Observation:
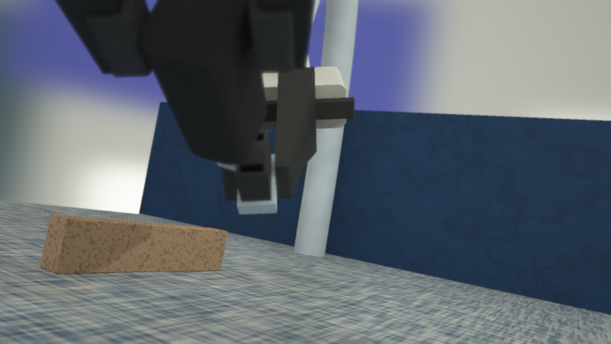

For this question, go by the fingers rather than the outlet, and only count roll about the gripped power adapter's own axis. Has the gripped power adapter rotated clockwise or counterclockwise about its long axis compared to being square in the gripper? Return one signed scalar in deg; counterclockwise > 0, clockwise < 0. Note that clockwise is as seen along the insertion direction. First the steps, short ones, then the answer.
Across its tip, its midline runs from (226, 148) to (243, 153)
Square in the fingers, that would run from (225, 151) to (244, 150)
So it's rolled about 20° clockwise
Answer: -20

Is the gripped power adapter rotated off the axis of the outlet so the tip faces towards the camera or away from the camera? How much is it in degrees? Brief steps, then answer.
If it were straight, the gripped power adapter would be seen about 37° from end-on
It's seen about 29° from end-on
Its back end leans 37 - 29 = 8° towards the camera, so its tip points away from the camera
Answer: away, 8°

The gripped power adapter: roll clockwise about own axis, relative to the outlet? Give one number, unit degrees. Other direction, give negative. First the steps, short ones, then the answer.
Across its tip, its midline runs from (226, 148) to (243, 153)
Matched to the outlet, that would run from (225, 151) to (244, 150)
So it's rolled about 20° clockwise
Answer: 20
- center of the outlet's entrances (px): (251, 152)
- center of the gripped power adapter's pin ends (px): (234, 150)
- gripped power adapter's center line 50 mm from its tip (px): (207, 54)
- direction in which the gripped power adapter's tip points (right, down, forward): [0.00, 0.42, 0.91]
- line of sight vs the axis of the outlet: 36°
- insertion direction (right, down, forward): [0.02, 0.54, 0.84]
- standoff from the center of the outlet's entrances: 1.1 mm
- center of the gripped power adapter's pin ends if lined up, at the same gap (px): (251, 150)
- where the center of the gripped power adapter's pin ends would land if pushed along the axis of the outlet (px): (235, 152)
